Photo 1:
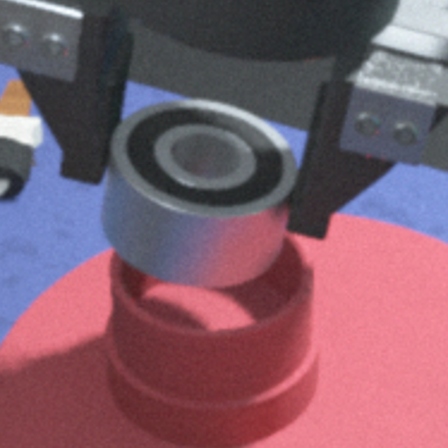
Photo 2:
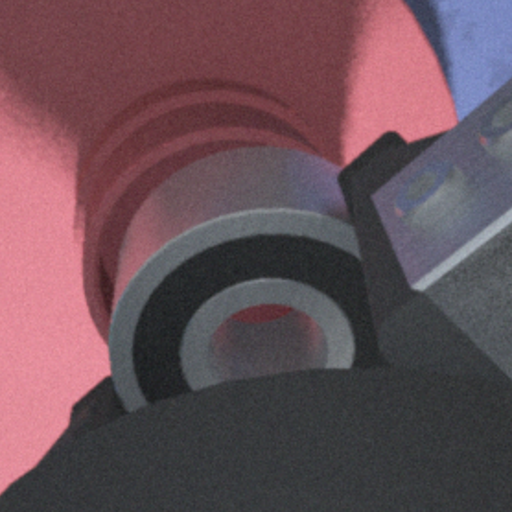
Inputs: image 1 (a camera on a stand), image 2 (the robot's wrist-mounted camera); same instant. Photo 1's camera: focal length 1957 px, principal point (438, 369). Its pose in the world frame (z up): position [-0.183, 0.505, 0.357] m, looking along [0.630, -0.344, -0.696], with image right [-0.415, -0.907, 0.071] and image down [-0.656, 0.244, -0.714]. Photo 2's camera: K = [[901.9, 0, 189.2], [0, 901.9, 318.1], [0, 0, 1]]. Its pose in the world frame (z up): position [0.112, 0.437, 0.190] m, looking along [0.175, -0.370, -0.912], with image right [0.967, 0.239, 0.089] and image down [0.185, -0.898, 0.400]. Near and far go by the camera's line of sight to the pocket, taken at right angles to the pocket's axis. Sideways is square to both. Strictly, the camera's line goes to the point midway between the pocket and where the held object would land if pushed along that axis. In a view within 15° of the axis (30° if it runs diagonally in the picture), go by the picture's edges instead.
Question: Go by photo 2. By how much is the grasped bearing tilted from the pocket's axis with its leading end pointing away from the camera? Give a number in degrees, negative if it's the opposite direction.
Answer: -6
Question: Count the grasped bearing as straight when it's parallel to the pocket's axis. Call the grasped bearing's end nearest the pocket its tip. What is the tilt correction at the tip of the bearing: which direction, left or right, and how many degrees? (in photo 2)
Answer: Left, 7°
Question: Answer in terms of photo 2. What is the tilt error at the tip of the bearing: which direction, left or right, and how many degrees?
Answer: Right, 7°
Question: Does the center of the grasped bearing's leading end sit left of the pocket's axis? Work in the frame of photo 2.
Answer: No
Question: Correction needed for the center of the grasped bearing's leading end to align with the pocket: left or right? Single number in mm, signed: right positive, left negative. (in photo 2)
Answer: -3.8
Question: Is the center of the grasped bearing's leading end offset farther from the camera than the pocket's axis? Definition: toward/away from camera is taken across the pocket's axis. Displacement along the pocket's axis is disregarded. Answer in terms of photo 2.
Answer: No
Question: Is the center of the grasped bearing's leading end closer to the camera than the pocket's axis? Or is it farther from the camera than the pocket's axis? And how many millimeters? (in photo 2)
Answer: Closer, 2.4 mm
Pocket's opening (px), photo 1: (212, 265)
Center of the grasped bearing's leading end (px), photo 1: (192, 226)
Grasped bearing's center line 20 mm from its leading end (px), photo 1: (205, 158)
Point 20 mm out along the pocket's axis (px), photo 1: (211, 199)
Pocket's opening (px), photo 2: (228, 273)
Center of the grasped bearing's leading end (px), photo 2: (256, 278)
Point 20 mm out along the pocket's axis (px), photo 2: (246, 323)
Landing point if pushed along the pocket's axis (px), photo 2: (245, 252)
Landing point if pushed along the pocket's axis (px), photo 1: (193, 264)
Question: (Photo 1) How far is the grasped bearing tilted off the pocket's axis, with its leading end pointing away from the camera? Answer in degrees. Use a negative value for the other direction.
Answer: 0
